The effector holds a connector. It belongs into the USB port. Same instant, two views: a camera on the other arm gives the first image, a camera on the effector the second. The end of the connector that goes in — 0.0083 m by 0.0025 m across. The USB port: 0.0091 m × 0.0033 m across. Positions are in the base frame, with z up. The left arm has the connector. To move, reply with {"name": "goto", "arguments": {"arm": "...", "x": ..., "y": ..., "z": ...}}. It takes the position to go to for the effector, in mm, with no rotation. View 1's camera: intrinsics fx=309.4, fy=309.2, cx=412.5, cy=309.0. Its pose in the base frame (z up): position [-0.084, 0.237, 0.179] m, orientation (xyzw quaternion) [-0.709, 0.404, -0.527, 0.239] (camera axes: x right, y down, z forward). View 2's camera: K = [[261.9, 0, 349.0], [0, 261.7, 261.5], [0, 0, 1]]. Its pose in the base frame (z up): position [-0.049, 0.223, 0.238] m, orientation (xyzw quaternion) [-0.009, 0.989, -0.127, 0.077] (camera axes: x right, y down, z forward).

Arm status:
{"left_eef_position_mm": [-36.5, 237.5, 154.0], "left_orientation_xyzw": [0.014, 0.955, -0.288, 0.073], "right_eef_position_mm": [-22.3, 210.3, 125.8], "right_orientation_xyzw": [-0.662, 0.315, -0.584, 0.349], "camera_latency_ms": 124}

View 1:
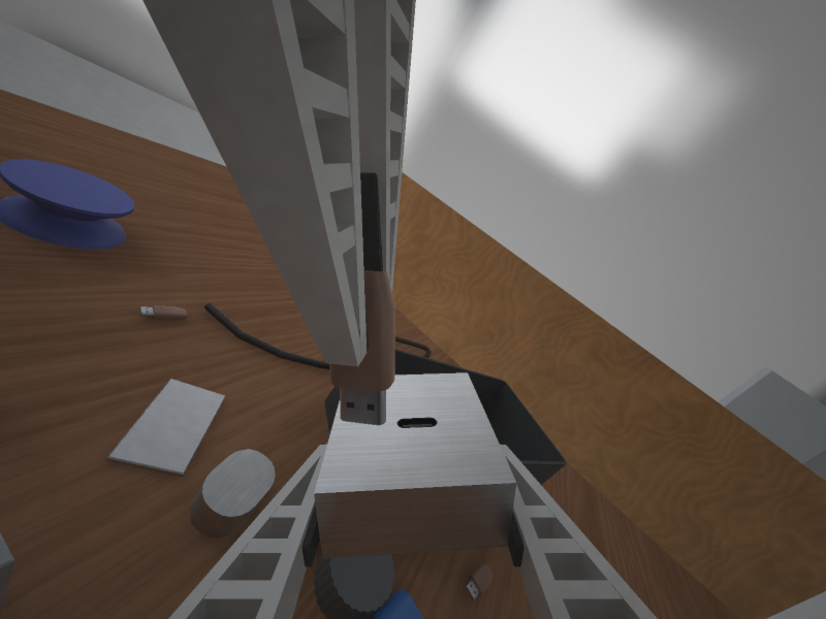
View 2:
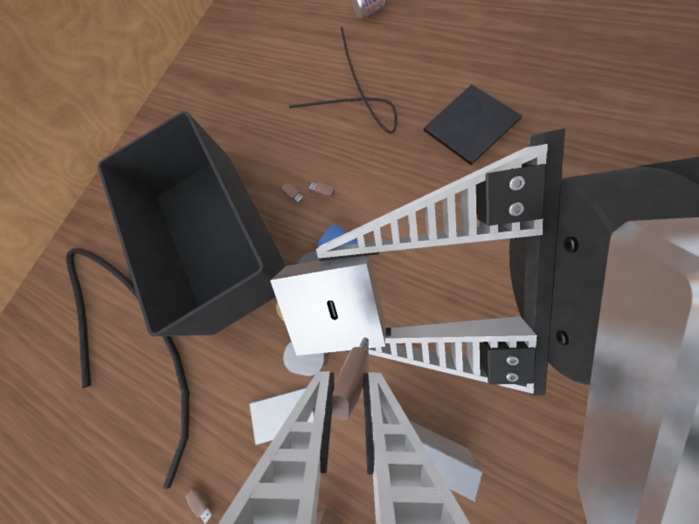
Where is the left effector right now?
[-36.5, 237.5, 154.0]
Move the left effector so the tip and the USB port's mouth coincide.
{"name": "goto", "arguments": {"arm": "left", "x": -23.0, "y": 224.8, "z": 149.9}}
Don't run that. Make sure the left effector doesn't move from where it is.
{"name": "goto", "arguments": {"arm": "left", "x": -36.5, "y": 237.5, "z": 154.0}}
